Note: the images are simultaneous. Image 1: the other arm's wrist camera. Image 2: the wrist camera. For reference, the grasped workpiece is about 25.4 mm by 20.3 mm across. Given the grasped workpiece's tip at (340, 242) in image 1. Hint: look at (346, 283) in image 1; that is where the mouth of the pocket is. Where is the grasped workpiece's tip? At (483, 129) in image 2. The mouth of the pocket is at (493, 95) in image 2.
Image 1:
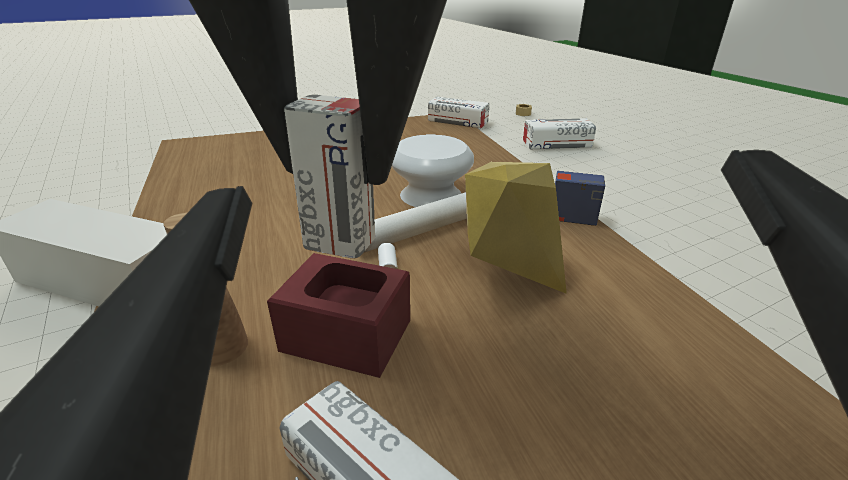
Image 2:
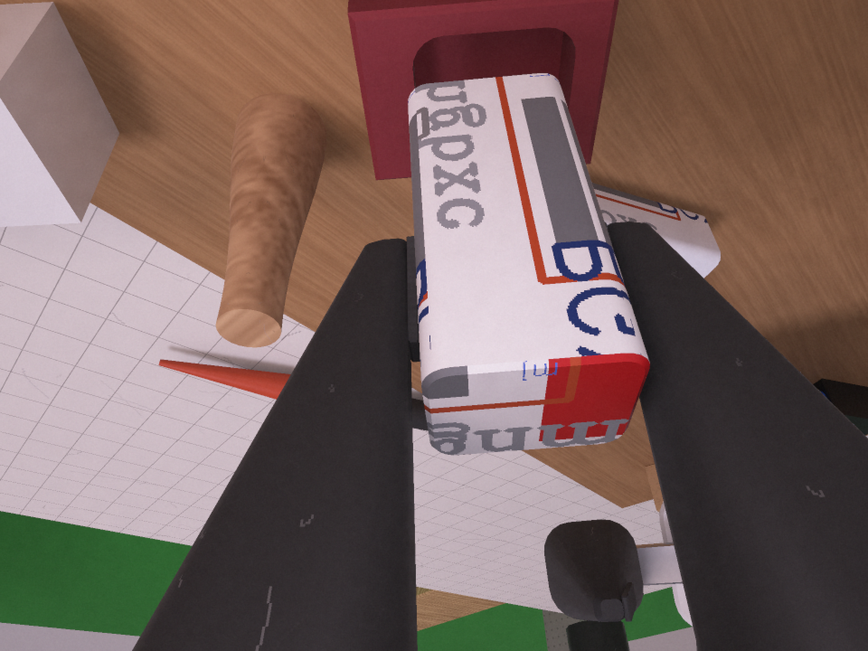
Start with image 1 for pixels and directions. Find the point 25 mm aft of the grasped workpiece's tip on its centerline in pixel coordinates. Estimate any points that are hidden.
(335, 187)

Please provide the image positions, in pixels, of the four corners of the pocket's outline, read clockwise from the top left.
(328, 260), (391, 273), (367, 309), (298, 293)

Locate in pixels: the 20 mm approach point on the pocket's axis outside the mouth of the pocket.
(342, 243)

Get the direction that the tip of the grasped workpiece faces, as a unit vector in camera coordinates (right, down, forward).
[-0.02, 0.85, 0.52]

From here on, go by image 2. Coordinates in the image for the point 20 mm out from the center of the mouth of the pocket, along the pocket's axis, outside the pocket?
(504, 159)

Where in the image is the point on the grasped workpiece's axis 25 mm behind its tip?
(500, 228)

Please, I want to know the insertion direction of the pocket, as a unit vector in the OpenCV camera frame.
[-0.04, -0.80, 0.60]

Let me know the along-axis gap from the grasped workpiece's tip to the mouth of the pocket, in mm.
17.1

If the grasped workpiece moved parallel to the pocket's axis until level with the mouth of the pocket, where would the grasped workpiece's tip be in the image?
(475, 76)

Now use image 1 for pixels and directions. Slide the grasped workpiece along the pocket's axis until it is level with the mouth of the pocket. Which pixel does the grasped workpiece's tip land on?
(343, 276)

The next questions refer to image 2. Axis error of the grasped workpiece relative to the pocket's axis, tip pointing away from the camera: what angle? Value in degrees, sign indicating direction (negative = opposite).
1

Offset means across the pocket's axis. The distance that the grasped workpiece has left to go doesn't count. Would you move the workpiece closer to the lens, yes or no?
No

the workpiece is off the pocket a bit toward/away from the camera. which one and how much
toward, 4.8 mm

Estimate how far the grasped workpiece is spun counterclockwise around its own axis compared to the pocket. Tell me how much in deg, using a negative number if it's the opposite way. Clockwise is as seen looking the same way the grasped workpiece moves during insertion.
0

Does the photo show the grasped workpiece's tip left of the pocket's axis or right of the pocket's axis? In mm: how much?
2.7 mm left
